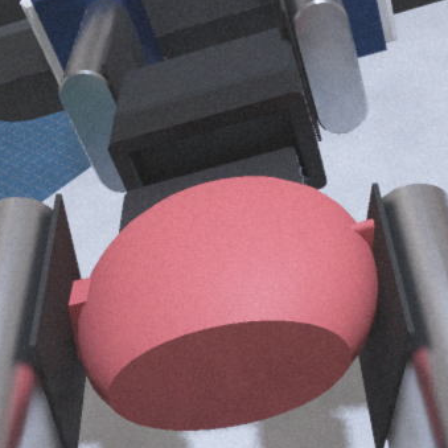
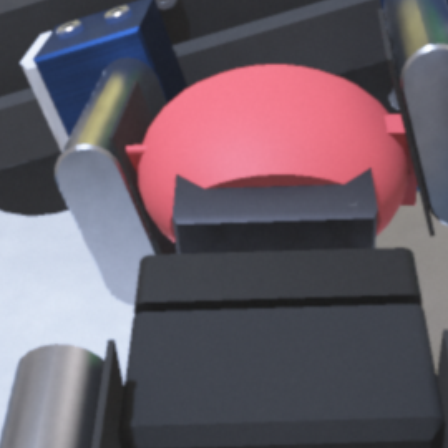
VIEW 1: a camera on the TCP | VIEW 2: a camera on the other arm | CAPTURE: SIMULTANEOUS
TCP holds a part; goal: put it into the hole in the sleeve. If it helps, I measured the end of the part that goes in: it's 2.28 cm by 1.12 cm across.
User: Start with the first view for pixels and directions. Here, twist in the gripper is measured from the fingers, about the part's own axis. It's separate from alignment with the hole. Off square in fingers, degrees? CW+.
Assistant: -16°
